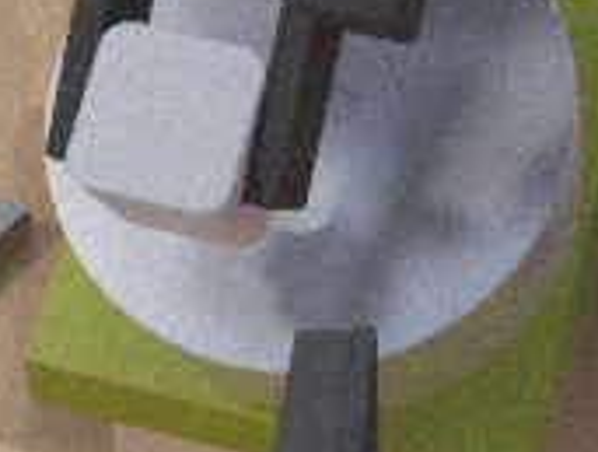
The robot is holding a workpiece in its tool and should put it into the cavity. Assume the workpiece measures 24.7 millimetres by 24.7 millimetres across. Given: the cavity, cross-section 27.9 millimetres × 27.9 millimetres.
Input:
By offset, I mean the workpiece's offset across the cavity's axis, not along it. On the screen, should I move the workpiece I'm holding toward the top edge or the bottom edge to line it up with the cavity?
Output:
top
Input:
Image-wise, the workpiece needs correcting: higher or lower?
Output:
Higher
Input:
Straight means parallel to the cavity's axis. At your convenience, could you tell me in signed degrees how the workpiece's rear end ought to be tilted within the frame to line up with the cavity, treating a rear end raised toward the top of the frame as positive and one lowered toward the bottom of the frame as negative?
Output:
+5°
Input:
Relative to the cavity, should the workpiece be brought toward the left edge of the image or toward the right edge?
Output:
It should be brought toward the right edge.
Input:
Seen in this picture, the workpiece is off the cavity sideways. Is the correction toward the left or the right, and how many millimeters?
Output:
Toward the right, 3.9 mm
